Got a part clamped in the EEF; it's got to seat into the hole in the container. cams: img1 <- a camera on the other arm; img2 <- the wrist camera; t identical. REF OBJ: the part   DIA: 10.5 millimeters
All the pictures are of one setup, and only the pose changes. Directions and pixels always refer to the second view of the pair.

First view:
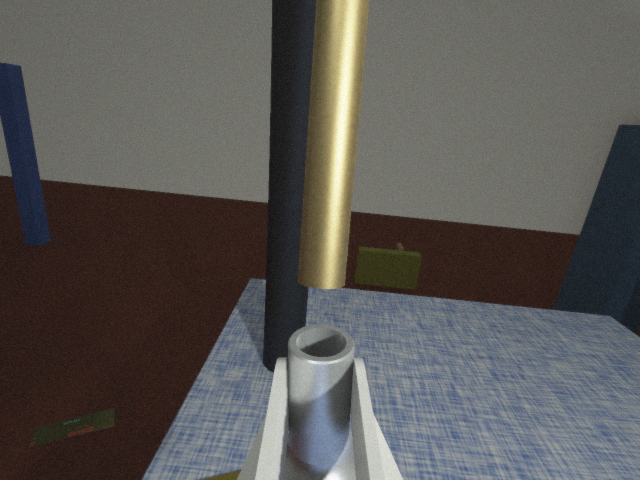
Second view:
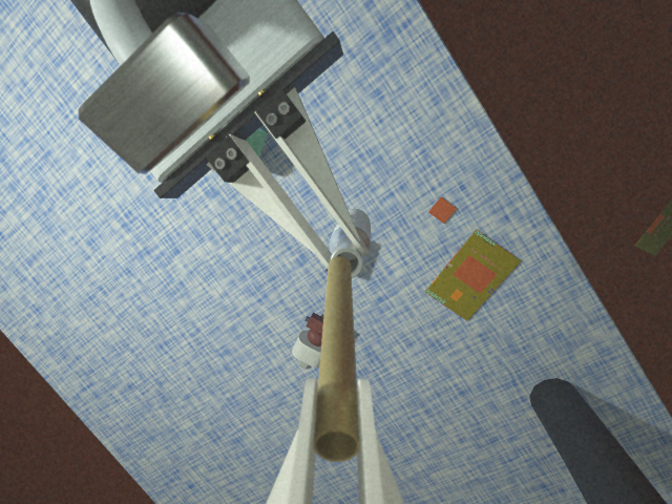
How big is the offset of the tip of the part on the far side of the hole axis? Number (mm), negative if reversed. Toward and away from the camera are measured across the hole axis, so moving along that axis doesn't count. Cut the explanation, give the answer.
-3.0

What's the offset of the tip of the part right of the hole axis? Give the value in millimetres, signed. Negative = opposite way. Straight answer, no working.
-2.9

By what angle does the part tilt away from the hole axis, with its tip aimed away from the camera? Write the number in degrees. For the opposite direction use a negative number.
-8.5

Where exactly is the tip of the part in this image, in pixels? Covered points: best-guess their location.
(339, 266)

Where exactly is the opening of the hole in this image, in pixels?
(346, 263)

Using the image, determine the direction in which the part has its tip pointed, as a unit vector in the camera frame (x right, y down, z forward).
[0.02, -0.40, 0.92]

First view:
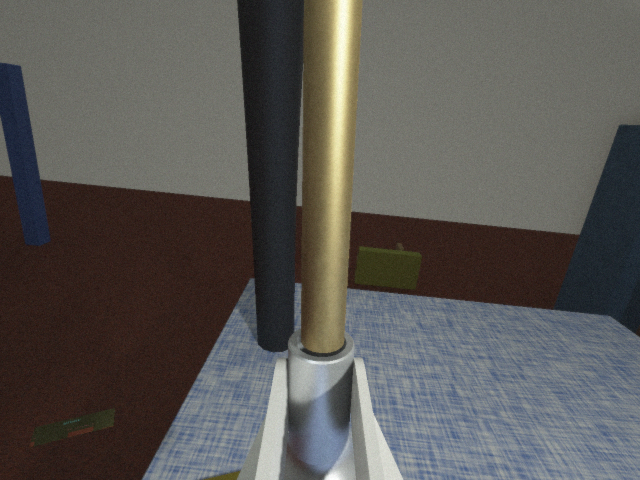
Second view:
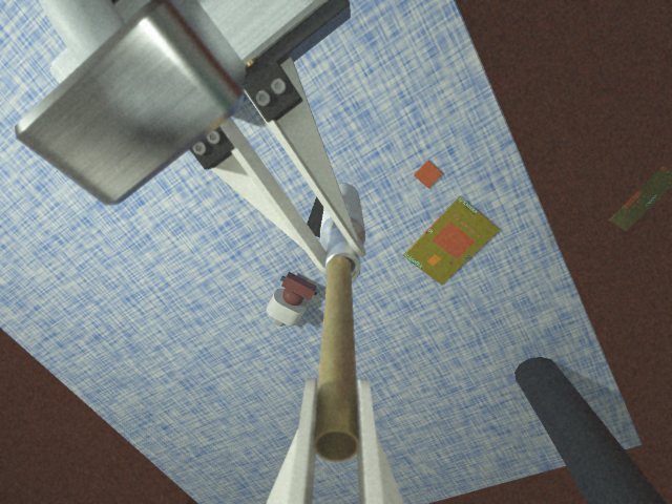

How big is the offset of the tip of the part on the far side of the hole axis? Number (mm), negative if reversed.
-2.0

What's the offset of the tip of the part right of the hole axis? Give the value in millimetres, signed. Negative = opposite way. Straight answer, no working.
-1.6

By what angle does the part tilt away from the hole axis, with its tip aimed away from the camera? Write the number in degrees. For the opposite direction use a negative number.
0.0

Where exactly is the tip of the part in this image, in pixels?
(339, 266)

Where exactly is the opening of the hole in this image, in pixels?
(342, 268)

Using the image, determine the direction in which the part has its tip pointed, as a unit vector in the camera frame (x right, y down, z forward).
[0.02, -0.40, 0.92]

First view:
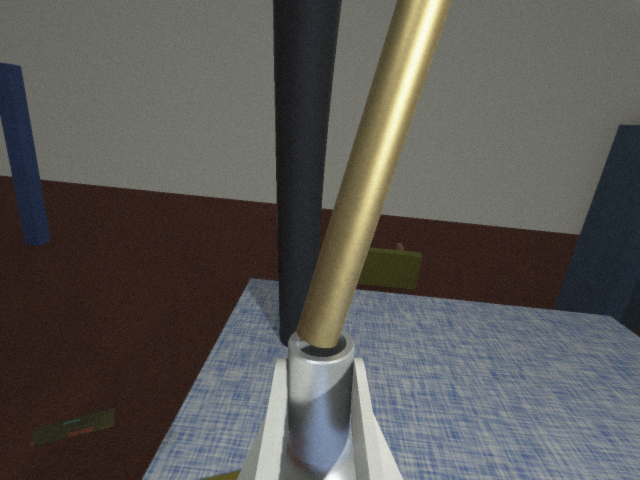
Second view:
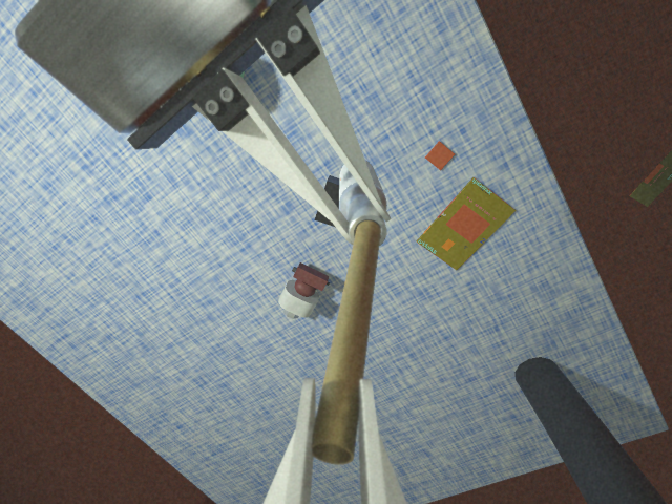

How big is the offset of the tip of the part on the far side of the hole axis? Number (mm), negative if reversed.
-1.7

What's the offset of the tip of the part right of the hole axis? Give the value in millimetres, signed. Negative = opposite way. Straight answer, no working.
0.5

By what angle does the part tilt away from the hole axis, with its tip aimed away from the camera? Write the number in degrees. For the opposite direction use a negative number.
-11.9

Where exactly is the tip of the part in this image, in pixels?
(368, 231)

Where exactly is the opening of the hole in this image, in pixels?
(367, 233)

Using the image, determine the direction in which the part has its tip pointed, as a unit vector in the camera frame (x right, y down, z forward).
[0.16, -0.60, 0.78]

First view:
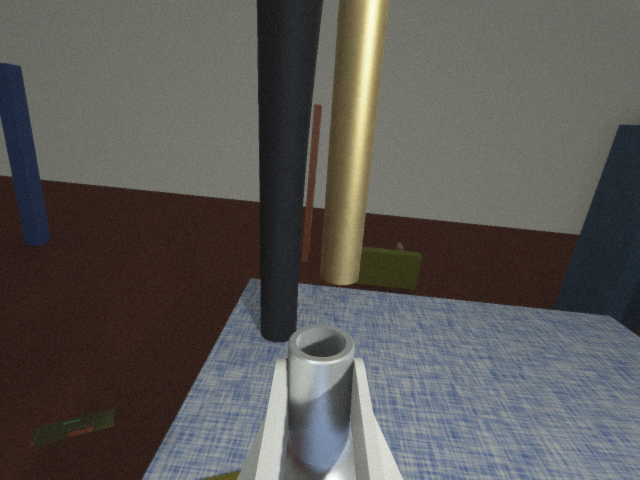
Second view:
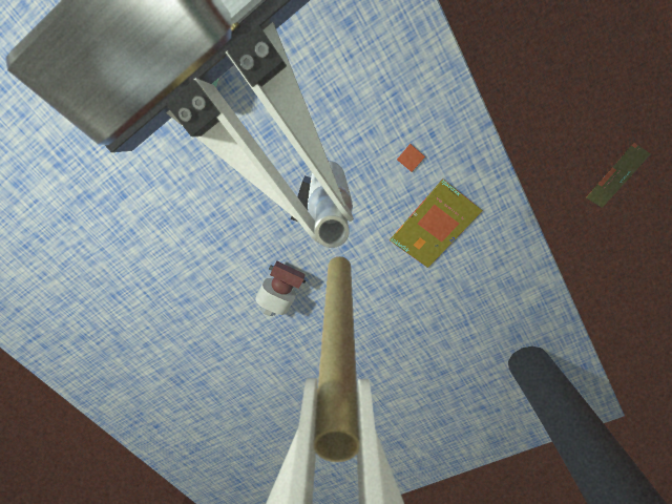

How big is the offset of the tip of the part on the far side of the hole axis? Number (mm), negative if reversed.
12.5

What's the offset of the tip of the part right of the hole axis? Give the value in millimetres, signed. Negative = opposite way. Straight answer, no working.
2.2

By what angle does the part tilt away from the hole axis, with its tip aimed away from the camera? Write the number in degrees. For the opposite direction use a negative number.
0.4

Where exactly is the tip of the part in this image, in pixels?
(339, 266)

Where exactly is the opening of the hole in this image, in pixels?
(331, 232)

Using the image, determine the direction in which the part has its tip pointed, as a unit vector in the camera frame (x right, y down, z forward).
[0.02, -0.40, 0.92]
